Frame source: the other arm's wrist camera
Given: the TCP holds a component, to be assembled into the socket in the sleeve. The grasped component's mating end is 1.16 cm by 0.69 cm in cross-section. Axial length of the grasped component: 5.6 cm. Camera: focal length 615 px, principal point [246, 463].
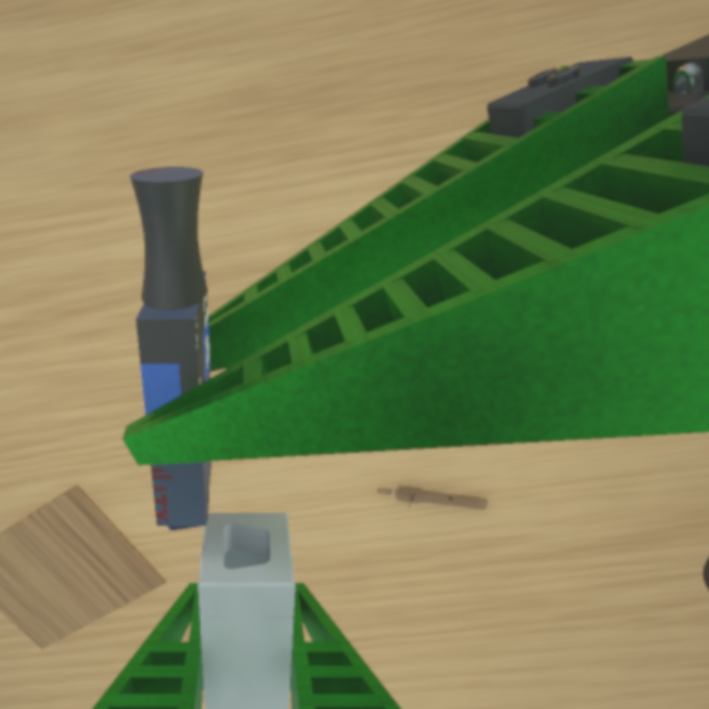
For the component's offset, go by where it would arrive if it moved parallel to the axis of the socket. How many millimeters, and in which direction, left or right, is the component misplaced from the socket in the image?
10.1 mm, left
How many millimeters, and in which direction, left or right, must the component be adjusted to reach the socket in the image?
10.1 mm, right
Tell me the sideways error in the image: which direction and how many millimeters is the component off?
Left, 10.1 mm
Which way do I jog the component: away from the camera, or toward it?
toward
